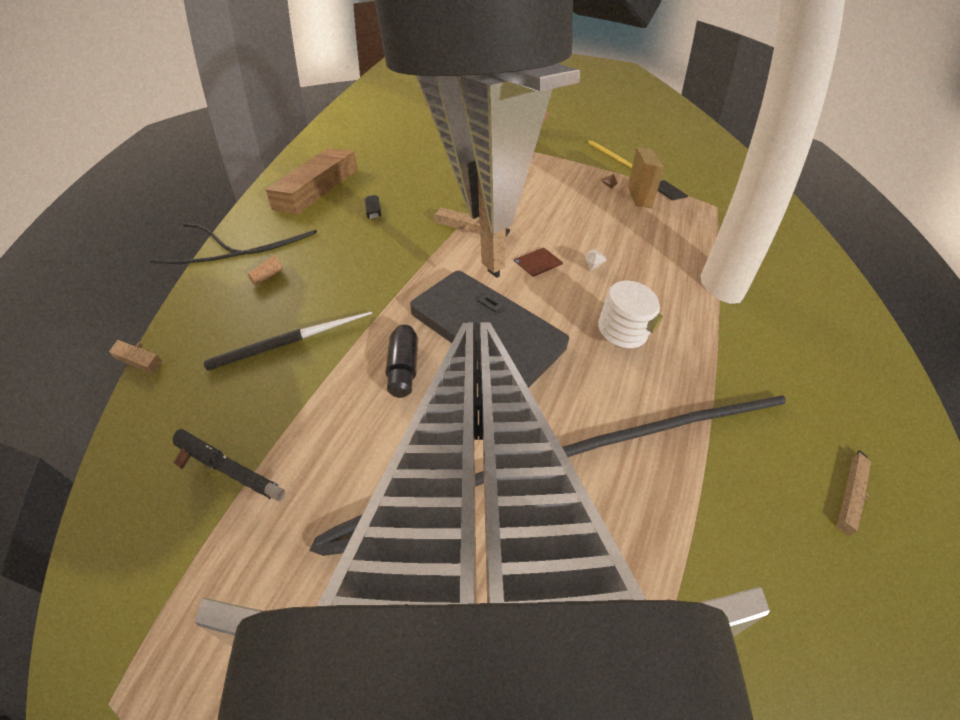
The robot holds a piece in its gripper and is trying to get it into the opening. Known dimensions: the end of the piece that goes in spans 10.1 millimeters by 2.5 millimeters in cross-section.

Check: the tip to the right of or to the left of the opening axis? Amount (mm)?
right, 1 mm

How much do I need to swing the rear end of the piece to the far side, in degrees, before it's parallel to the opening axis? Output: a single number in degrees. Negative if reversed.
-2.9

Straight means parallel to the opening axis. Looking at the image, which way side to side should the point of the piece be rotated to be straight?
Left

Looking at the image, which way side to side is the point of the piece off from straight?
Right

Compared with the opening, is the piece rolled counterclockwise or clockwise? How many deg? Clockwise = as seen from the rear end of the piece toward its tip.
clockwise, 12.3 degrees

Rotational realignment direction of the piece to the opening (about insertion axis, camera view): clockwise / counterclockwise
counterclockwise

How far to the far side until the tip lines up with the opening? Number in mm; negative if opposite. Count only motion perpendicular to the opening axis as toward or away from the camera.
-1
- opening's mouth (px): (490, 301)
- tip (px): (493, 274)
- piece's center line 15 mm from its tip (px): (493, 254)
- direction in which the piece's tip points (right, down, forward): [0.04, 0.67, 0.74]
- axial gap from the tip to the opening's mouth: 23 mm
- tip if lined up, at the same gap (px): (491, 275)
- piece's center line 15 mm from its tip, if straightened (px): (494, 255)
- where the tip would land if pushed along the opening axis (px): (492, 300)
